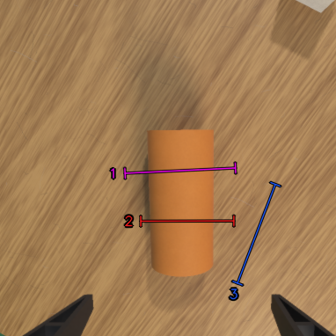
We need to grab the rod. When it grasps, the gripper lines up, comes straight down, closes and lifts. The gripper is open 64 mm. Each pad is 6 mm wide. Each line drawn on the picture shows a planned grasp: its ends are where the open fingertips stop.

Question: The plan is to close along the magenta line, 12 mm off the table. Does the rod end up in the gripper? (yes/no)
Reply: yes
